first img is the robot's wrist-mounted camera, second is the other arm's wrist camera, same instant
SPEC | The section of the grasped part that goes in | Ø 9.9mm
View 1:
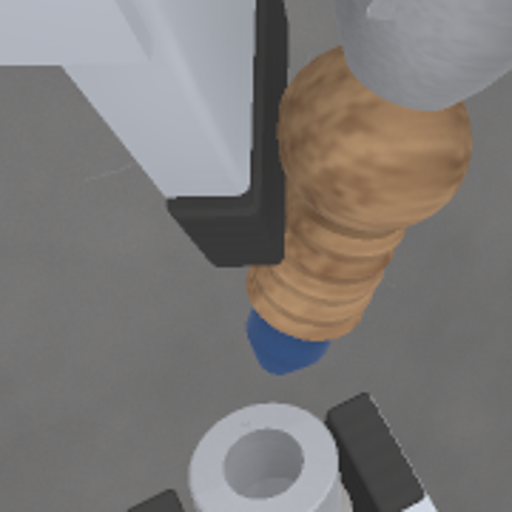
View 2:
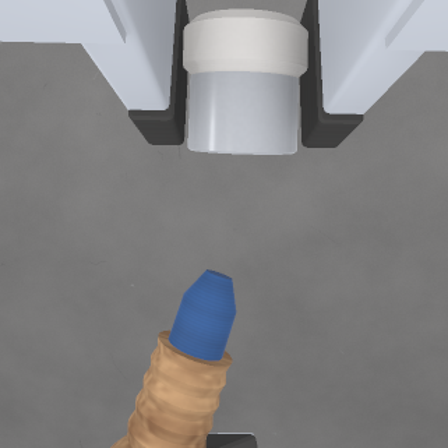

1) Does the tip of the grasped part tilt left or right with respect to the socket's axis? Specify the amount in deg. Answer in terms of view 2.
Right, 17.1°

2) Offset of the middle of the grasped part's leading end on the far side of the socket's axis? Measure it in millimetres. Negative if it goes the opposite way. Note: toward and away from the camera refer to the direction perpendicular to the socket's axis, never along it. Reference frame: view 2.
-2

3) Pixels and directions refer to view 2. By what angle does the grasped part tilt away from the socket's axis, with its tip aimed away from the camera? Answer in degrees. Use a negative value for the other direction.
11.3

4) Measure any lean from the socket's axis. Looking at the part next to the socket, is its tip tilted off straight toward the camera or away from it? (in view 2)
Its tip is tilted off away from the camera.

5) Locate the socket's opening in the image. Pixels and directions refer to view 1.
(263, 462)

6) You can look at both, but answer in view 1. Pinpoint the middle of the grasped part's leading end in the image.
(277, 357)

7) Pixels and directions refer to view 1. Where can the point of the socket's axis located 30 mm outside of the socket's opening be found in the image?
(236, 316)

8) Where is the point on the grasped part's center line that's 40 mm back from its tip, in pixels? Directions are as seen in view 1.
(390, 101)

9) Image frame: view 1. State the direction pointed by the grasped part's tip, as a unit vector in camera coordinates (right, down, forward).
[-0.35, 0.70, 0.62]

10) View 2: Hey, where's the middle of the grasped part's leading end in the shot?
(219, 274)

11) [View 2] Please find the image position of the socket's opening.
(242, 151)

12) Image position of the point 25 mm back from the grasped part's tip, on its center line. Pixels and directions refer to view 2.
(169, 424)

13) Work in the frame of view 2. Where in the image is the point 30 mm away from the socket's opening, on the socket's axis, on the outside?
(237, 314)

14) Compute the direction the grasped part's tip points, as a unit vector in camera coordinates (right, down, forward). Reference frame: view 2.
[0.32, -0.92, 0.22]

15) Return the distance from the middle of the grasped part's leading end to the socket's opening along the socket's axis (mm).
22 mm

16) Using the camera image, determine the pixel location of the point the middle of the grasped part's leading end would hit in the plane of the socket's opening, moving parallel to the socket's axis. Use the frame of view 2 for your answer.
(223, 151)

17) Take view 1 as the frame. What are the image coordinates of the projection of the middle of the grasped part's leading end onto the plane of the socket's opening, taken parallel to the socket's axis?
(292, 461)
